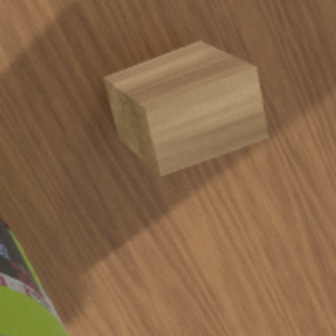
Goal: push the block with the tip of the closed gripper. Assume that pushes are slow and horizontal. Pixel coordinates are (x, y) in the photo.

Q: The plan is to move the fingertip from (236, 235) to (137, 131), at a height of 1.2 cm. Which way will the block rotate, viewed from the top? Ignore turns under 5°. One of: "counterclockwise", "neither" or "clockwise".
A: clockwise
